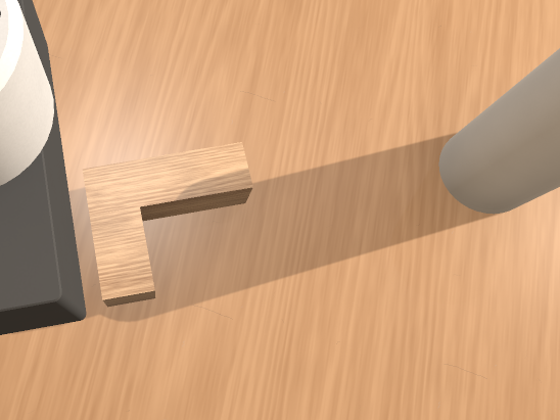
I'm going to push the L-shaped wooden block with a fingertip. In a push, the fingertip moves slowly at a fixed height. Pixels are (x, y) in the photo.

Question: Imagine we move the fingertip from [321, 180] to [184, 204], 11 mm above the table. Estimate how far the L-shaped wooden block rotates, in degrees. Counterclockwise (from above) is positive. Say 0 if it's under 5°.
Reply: 0

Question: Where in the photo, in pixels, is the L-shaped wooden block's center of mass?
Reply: [152, 210]

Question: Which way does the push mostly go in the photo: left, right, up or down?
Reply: left
